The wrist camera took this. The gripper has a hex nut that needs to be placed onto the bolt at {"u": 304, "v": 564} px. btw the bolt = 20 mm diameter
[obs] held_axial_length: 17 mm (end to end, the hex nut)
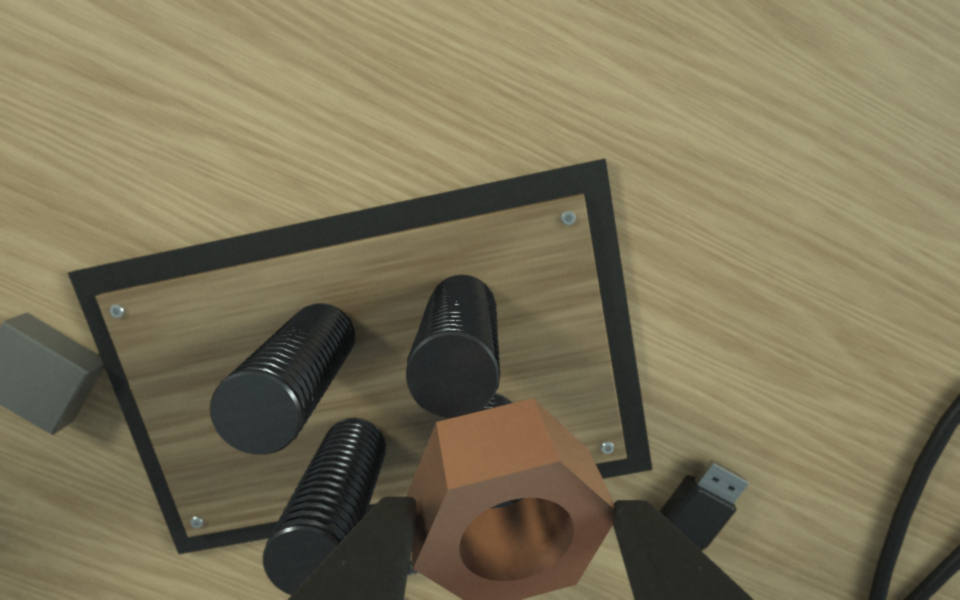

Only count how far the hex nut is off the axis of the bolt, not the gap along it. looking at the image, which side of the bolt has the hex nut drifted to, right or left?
right
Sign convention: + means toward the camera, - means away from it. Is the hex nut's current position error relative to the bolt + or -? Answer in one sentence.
The error is +.
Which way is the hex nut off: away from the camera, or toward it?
toward
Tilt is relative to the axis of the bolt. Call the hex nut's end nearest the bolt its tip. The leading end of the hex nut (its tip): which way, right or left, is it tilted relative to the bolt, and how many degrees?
Left, 13°
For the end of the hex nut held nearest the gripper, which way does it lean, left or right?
right
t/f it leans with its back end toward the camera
false
